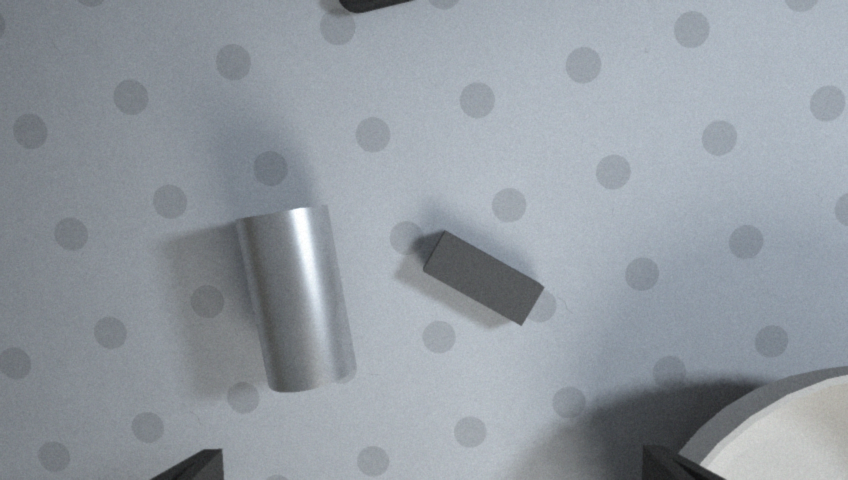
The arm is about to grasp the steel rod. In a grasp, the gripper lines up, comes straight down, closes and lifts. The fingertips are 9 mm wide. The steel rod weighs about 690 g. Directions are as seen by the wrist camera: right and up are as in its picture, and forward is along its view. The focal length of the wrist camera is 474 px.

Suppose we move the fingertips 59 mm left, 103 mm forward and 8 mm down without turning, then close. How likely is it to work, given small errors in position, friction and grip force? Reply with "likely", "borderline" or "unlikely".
borderline

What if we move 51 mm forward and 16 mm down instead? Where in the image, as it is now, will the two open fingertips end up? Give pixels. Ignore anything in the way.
[283, 442] and [576, 439]
